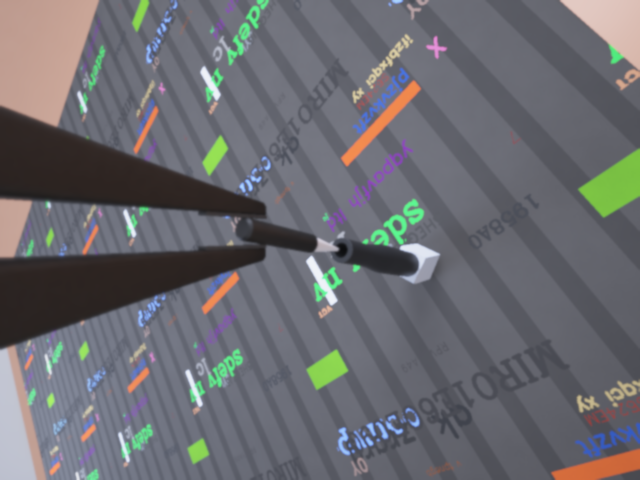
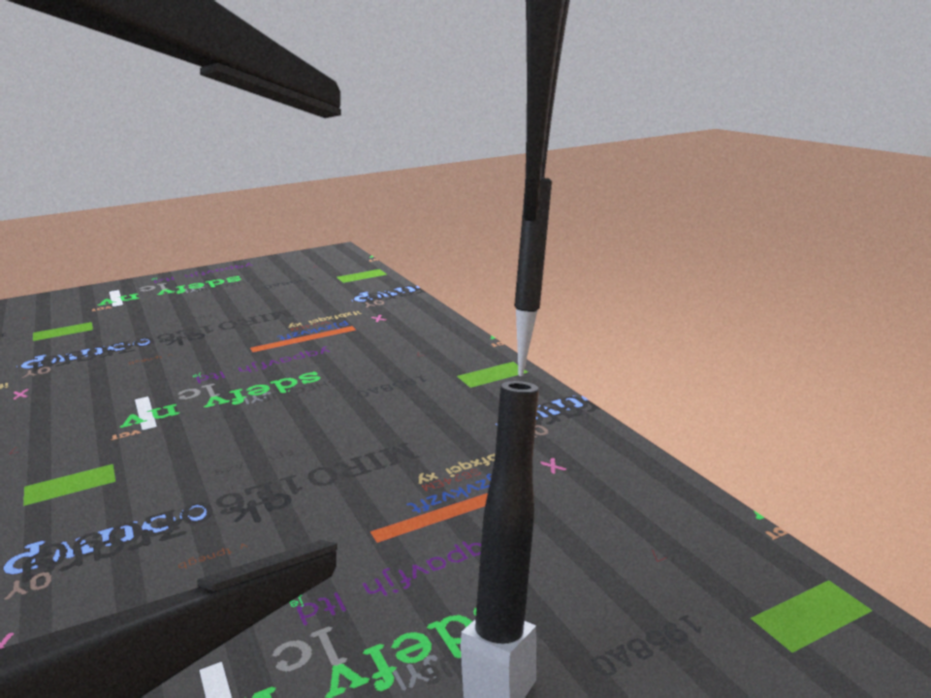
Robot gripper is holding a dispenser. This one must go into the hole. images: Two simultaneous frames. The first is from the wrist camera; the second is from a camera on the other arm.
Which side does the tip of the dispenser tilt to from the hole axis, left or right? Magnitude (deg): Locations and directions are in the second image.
0°
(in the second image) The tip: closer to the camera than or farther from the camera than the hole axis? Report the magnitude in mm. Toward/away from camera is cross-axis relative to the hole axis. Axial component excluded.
Closer, 0.1 mm
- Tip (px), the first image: (337, 249)
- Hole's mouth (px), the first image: (341, 250)
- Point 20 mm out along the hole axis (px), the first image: (320, 245)
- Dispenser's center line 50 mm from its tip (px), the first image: (276, 236)
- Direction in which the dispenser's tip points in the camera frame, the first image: [0.53, 0.13, 0.84]
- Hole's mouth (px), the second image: (519, 386)
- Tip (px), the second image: (520, 375)
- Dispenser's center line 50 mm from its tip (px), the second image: (533, 236)
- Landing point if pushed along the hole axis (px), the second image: (519, 386)
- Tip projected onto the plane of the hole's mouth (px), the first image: (341, 250)
